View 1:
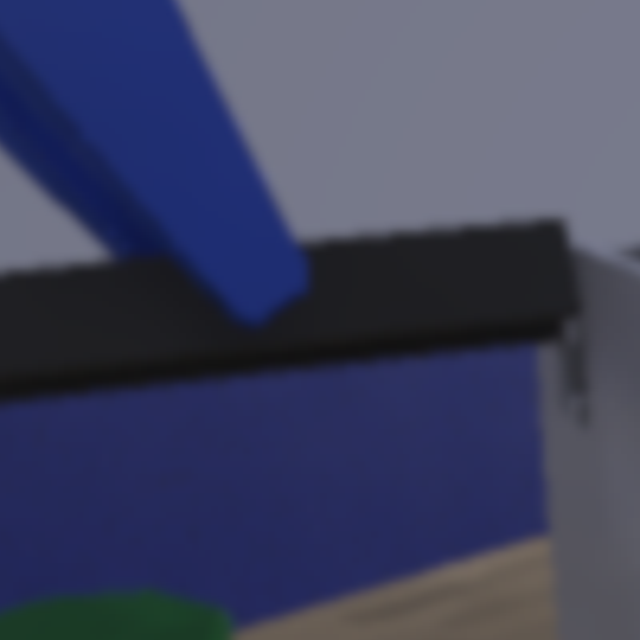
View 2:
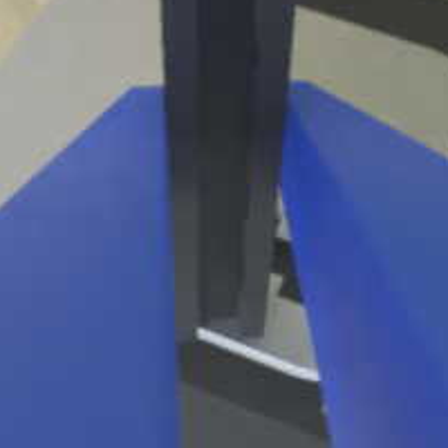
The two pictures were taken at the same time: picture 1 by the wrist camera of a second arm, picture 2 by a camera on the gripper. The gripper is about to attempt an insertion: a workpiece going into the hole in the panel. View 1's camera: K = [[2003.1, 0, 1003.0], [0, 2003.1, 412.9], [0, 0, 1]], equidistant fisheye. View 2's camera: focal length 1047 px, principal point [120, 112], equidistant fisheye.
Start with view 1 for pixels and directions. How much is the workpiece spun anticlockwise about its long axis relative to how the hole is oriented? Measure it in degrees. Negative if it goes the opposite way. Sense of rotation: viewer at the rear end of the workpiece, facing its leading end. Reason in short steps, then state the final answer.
Across its leading end, its midline runs from [555, 234] to [571, 327]
Matched to the hole, that would run from [560, 231] to [565, 329]
So it's rolled about 27° anticlockwise
Final answer: 27
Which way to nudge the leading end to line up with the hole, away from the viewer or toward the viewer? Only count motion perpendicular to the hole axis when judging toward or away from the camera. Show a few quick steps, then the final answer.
View 1: leading end at [563, 280], hole at [572, 370]
View 2: leading end at [216, 301], hole at [280, 252]
Let g be the gap along the axis, d the offset away from view 1's camera, and s the offset downward in view 1
s ≈ -11.2 mm
In view 1 it looks 0.0 mm out along the axis: 0.97 g + 0.25 d + 0.01 s = 0.0
In view 2 it looks -7.7 mm across the axis (right is positive): 0.99 d + 0.1 s = -7.7
Solving: g = 1.8 mm, d = -6.6 mm
Final answer: away
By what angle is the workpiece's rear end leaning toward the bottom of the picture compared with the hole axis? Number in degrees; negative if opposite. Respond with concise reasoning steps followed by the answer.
Leading end at [563, 280]
50 mm back along its center line: [155, 322]
If it were straight, that would be at [155, 321]
The difference has a component of 0.9 px toward the bottom of the picture
At about 8.65 px/mm, that's 0.9 / 8.65 = 0.1 mm
Its rear end leans asin(0.1 / 50) = 0° that way
Final answer: 0
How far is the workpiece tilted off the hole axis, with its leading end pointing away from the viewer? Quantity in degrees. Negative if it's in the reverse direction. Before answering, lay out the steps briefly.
If it were straight, the workpiece would be seen about 76° from end-on
It's seen about 75° from end-on
Its rear end leans 76 - 75 = 1° toward the viewer, so its leading end points away from the viewer
Final answer: 1
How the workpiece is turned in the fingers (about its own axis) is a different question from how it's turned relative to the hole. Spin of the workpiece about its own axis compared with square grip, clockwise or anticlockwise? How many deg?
0 degrees
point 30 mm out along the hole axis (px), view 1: [337, 396]
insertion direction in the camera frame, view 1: [0.89, -0.11, 0.44]
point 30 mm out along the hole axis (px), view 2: [297, 119]
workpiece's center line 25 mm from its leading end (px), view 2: [219, 195]
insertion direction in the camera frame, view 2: [0.05, 0.65, 0.76]
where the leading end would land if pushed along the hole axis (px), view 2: [216, 307]
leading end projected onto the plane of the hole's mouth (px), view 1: [577, 279]
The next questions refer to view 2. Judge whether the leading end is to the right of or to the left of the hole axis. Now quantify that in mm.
8.3 mm left
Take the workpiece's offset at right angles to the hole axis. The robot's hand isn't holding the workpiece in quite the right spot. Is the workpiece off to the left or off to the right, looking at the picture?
It's off to the left.
